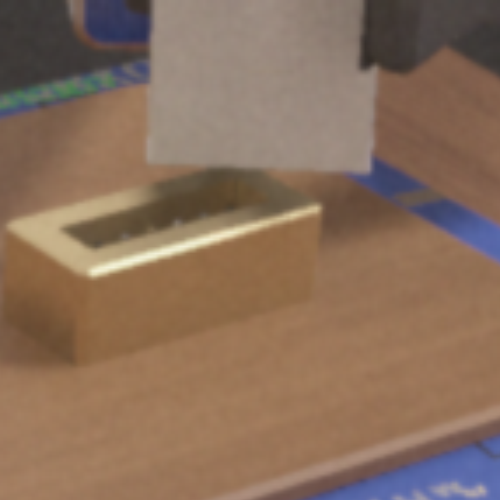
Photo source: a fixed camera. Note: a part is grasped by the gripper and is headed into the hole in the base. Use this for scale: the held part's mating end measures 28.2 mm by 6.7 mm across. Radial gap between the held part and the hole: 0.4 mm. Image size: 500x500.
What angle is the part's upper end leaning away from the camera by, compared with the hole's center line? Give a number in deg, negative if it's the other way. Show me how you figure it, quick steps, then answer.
Leading end at (258, 160)
10 mm back along its center line: (262, 84)
If it were straight, that would be at (265, 85)
The difference has a component of 1.3 px away from the camera
At about 3.18 px/mm, that's 1.3 / 3.18 = 0.4 mm
Its upper end leans asin(0.4 / 10) = 2° that way, so its leading end points toward the camera
Final answer: 2
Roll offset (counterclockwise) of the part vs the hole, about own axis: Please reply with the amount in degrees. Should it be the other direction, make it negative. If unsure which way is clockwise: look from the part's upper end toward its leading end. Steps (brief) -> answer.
Across its leading end, its midline runs from (148, 155) to (370, 165)
Matched to the hole, that would run from (171, 184) to (343, 136)
So it's rolled about 41° clockwise
Final answer: -41
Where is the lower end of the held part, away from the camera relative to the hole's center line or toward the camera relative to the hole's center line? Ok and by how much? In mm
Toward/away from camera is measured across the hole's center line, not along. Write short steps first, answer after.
Leading end at (258, 160), hole at (165, 213)
Gap along the axis ≈ 2.8 mm
Pushed straight in, it lands at (256, 181)
Its miss has a component of 39.5 px away from the camera
Scale that way ≈ 3.35 px/mm
Offset = 39.5 / 3.35 = 11.8 mm
Final answer: Away, 11.8 mm
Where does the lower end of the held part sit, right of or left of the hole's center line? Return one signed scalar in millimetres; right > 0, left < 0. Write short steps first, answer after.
Leading end at (258, 160), hole at (165, 213)
Gap along the axis ≈ 2.8 mm
Pushed straight in, it lands at (256, 181)
Its miss has a component of 88.0 px right
Scale that way ≈ 7.92 px/mm
Offset = 88.0 / 7.92 = 11.1 mm
Final answer: 11.1
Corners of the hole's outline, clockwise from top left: (55, 228), (237, 178), (273, 199), (91, 250)
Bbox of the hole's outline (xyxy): [55, 178, 273, 250]
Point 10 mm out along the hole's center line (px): (171, 138)
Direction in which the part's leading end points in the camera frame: [-0.01, 0.83, 0.56]
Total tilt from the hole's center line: 3 deg
